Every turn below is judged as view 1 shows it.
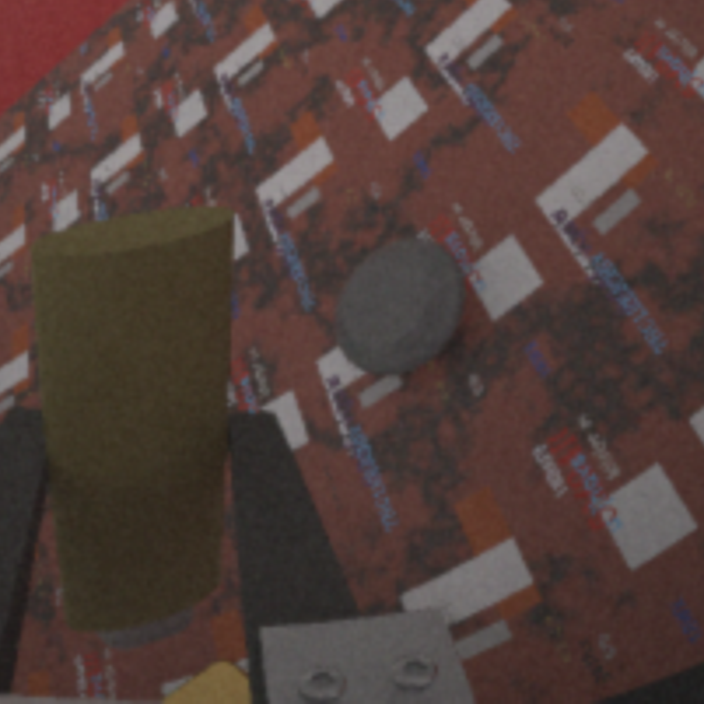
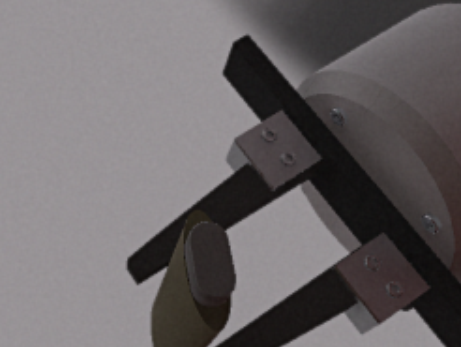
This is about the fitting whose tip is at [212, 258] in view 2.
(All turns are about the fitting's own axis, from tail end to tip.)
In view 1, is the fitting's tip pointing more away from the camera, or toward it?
away

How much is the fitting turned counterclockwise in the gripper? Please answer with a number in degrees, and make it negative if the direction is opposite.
26

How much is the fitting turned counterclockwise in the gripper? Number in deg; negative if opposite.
26
